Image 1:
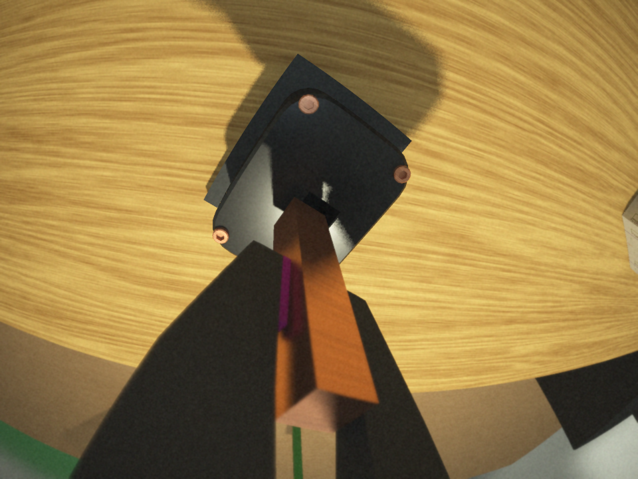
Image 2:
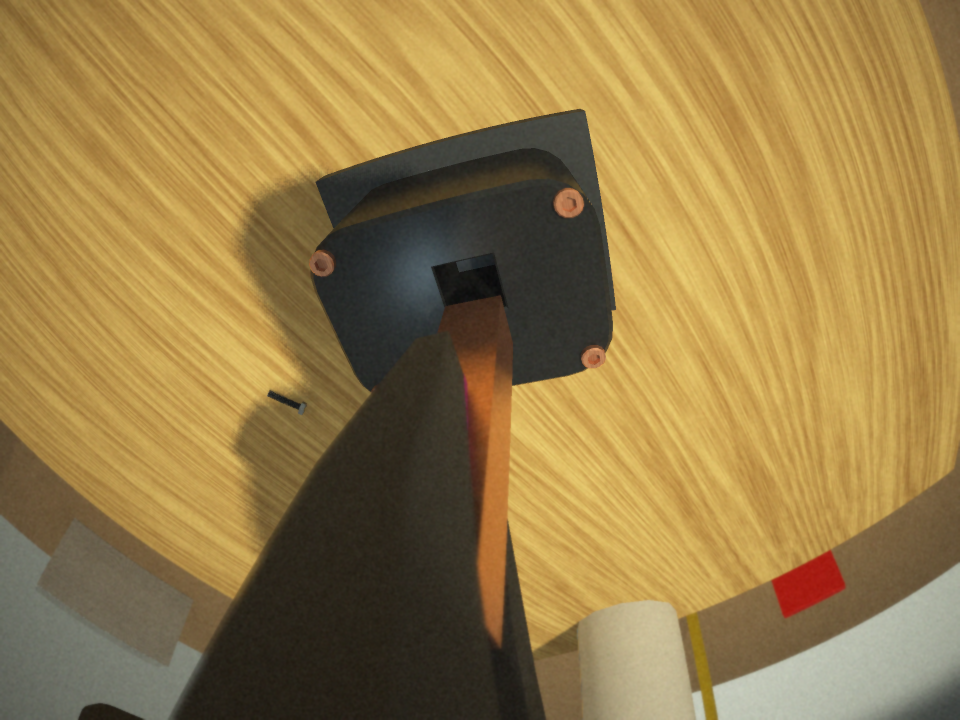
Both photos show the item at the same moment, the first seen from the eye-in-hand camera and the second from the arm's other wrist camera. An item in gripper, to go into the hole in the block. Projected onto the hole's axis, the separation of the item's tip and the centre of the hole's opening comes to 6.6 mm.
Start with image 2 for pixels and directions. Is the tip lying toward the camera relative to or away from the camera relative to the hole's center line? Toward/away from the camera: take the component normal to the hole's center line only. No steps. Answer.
Away
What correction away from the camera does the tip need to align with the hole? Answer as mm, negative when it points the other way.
-4.6
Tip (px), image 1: [299, 220]
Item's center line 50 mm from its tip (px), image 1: [317, 358]
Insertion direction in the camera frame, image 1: [-0.07, -0.51, 0.86]
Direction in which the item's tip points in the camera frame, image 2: [0.07, -0.55, 0.83]
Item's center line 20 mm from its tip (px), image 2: [470, 386]
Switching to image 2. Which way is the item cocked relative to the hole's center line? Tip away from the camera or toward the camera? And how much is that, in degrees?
Away, 1°
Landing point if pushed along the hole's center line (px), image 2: [481, 308]
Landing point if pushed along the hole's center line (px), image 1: [299, 210]
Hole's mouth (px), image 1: [314, 217]
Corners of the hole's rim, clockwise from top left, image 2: [433, 268], [492, 254], [506, 307], [450, 318]
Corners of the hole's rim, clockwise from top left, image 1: [309, 192], [340, 212], [318, 239], [287, 221]
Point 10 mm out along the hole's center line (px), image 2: [467, 312]
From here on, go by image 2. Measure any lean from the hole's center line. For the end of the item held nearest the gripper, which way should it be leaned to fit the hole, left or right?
right
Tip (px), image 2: [479, 325]
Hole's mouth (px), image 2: [470, 287]
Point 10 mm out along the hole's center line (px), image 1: [315, 232]
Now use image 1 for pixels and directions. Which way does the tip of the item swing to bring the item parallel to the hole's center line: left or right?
Right
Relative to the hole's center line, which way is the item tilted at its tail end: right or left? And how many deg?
Right, 3°
